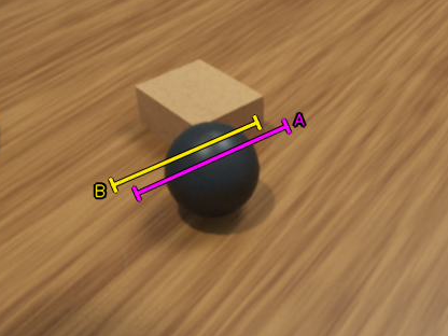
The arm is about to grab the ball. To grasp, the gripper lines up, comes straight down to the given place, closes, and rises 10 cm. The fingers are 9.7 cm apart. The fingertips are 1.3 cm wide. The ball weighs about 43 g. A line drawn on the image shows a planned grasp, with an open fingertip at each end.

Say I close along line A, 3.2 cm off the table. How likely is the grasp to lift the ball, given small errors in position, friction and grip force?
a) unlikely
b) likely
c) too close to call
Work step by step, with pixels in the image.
Open fingertips: (136, 193) and (286, 126)
Way in: clear.
The fingers overlap it by 2.0 cm from their tips.
Width at the pads: 4.9 cm
Once gripped, the pads press on it about 10° from head-on.
Weight: about 43 g
Center of mass: (212, 169), 0.0 cm horizontally from the middle of where it's gripped
The pads can hold that.
Answer: b
